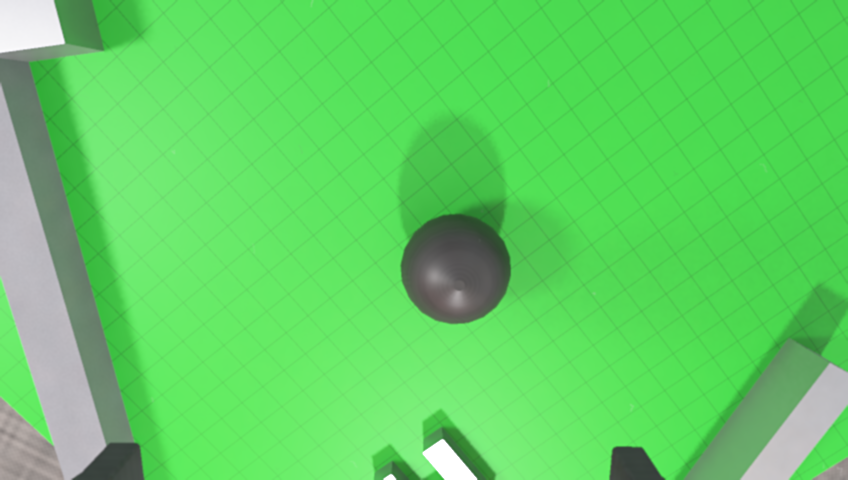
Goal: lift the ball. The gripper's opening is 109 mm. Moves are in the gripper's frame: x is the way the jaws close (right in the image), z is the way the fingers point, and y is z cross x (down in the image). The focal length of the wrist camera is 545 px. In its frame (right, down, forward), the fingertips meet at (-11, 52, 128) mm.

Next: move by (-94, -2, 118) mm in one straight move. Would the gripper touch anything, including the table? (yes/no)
yes

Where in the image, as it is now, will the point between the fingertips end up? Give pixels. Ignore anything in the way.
(186, 290)

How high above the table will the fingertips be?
-7 mm

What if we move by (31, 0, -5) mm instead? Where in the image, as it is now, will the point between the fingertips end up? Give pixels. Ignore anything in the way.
(511, 477)

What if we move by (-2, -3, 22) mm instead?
(374, 401)

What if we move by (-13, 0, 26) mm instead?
(337, 405)
